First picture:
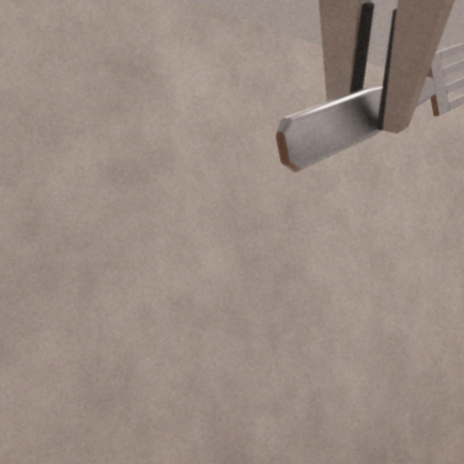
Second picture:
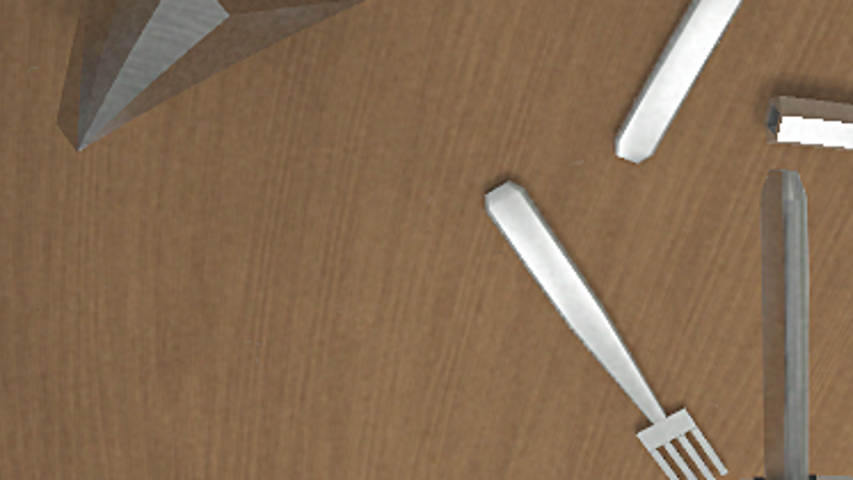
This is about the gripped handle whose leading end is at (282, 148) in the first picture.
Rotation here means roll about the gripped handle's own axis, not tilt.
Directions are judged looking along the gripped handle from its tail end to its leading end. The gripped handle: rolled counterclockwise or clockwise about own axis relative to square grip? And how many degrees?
clockwise, 19°

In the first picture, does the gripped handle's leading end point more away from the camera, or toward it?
toward
